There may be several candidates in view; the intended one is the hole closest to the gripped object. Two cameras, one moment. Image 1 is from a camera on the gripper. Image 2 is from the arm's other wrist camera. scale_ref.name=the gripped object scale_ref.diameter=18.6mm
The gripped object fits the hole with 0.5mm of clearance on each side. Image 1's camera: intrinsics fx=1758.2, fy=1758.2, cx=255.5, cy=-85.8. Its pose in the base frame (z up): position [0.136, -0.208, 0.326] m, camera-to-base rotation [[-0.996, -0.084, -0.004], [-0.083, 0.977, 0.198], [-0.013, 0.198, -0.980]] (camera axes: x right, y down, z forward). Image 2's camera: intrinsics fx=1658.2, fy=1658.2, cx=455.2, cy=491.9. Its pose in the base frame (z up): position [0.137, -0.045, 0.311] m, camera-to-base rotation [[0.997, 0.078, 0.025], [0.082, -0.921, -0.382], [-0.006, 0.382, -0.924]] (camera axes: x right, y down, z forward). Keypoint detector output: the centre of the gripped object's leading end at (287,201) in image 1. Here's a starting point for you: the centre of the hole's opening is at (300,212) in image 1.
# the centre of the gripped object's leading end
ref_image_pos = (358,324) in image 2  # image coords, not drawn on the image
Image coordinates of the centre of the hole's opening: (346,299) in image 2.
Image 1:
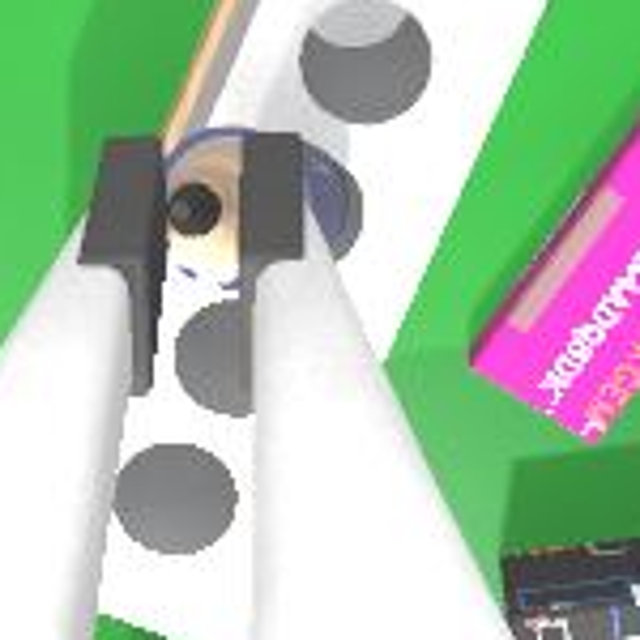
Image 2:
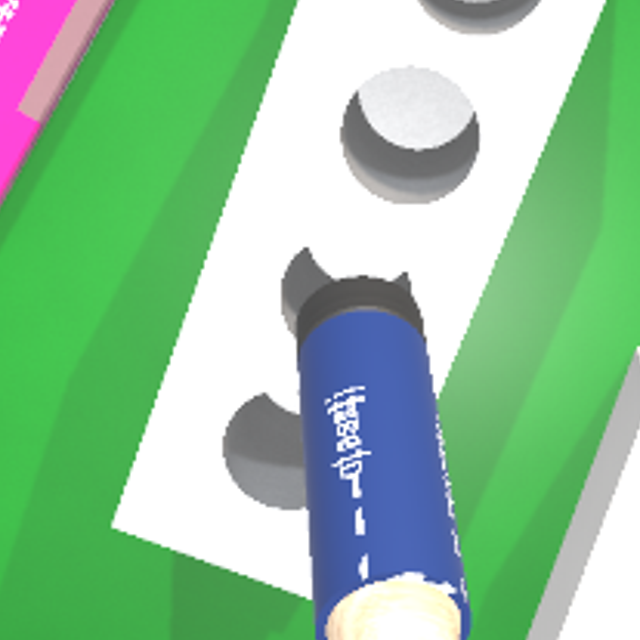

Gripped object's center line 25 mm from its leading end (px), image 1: (266,203)
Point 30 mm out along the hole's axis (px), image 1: (302,294)
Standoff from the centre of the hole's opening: 3.1 mm
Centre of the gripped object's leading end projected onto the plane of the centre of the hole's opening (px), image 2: (360,318)
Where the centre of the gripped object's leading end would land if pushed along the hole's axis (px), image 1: (287,194)

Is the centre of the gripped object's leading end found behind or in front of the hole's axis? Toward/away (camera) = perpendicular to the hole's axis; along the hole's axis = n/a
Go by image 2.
Behind

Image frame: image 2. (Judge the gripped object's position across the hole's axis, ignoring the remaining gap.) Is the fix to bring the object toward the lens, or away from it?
Toward the lens, 2.3 mm.

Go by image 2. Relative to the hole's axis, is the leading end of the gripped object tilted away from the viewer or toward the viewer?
Toward

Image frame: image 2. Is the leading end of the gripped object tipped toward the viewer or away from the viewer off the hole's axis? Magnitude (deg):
Toward, 18.1 deg

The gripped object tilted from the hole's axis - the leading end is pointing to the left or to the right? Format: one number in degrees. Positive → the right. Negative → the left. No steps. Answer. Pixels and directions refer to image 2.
-11.2

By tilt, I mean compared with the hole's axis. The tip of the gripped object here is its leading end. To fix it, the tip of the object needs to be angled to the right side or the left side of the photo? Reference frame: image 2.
It needs to be angled to the right side.

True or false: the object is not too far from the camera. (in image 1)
True

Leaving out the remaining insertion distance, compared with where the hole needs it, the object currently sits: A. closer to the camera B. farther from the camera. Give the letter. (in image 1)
A
